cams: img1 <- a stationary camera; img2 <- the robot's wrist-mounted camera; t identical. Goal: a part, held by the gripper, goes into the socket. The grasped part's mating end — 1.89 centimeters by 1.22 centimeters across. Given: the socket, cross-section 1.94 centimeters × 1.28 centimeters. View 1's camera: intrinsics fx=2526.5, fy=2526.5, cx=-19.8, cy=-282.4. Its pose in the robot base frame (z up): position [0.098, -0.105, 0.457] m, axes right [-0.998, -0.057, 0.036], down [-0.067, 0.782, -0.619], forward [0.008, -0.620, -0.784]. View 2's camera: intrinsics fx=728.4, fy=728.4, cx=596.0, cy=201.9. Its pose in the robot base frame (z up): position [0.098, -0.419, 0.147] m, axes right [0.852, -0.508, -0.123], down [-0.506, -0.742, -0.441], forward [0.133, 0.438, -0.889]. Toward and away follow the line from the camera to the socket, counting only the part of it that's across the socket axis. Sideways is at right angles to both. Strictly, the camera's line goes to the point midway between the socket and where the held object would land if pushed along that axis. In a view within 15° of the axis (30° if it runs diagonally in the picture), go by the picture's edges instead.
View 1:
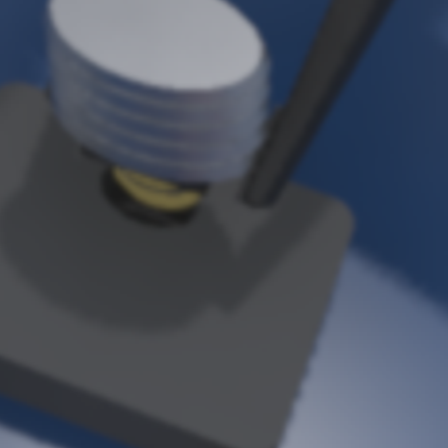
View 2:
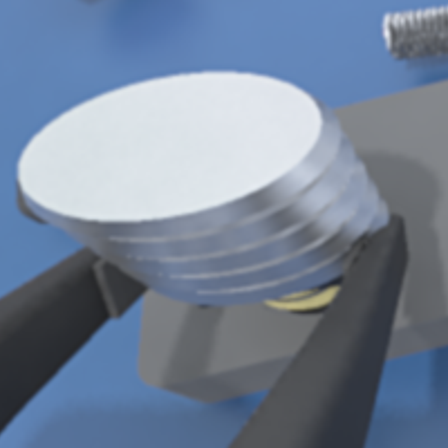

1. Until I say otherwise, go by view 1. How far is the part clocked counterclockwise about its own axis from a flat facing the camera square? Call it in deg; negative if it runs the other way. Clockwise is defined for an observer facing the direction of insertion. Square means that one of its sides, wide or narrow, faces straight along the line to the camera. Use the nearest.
-24
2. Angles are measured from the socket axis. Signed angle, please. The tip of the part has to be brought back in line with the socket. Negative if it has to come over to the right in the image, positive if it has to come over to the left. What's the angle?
7°
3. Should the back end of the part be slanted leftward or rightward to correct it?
It should be slanted rightward.
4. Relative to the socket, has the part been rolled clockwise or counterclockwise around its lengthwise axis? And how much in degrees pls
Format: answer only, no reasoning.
clockwise, 2 degrees
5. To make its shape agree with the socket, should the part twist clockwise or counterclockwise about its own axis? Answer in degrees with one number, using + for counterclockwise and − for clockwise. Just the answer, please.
+2
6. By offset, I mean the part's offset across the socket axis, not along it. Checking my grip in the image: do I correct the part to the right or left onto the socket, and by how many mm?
Left, 1.8 mm
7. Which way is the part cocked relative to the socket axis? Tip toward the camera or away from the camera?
toward
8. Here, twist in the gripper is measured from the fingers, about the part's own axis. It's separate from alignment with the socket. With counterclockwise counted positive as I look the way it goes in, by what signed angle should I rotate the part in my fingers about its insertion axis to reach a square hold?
-10°
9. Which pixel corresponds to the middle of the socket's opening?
[149, 194]
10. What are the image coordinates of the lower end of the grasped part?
[161, 183]
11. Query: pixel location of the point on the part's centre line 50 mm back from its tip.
[155, 36]
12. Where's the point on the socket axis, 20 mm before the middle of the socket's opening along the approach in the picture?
[159, 143]
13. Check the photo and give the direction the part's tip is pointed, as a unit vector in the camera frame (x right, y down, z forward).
[0.07, 0.66, 0.75]
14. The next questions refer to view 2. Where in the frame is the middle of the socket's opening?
[325, 282]
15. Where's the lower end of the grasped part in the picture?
[310, 284]
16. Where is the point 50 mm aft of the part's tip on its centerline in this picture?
[182, 152]
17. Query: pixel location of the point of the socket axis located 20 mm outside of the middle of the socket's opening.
[274, 243]
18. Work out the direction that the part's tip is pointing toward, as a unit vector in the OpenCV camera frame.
[0.00, 0.46, 0.89]
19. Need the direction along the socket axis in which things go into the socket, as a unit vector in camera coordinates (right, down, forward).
[0.12, 0.44, 0.89]
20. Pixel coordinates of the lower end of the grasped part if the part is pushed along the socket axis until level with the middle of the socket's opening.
[318, 289]
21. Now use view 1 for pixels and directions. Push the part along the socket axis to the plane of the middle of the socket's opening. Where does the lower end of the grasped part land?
[159, 191]
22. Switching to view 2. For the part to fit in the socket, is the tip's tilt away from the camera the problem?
Yes
